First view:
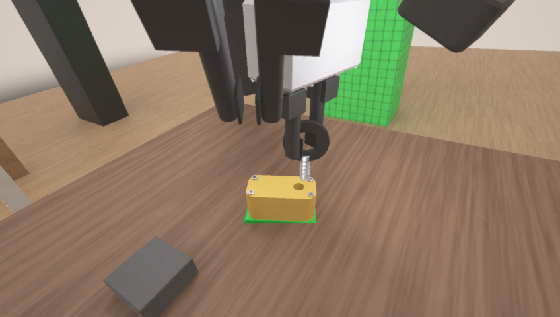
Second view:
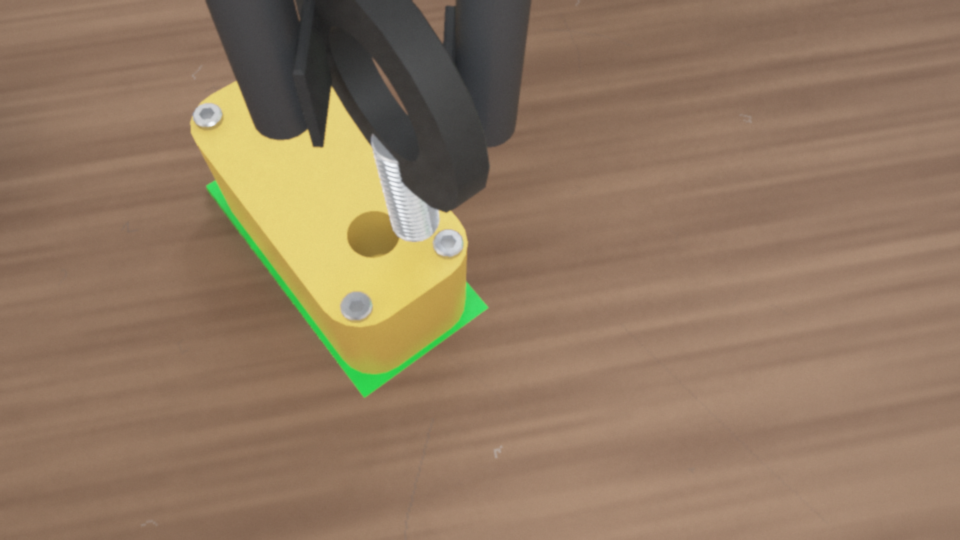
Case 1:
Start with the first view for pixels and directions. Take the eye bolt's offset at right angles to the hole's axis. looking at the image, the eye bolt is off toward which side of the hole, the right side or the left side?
the right side

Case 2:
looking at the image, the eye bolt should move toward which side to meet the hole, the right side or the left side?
the left side

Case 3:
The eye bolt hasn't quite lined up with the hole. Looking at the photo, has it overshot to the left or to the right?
It has overshot to the right.

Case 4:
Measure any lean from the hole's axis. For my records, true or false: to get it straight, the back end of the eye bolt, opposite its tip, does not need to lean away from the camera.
False

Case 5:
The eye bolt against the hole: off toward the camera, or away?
away

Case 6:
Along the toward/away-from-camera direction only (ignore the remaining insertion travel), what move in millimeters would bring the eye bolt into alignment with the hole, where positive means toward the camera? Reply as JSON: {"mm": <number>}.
{"mm": 7.3}

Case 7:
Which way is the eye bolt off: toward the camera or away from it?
Away from the camera, 7.3 mm.
